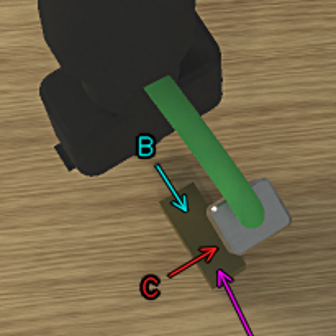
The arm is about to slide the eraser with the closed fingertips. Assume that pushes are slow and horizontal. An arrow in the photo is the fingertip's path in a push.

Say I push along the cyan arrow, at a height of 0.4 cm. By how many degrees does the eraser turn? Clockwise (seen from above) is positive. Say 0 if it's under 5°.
0
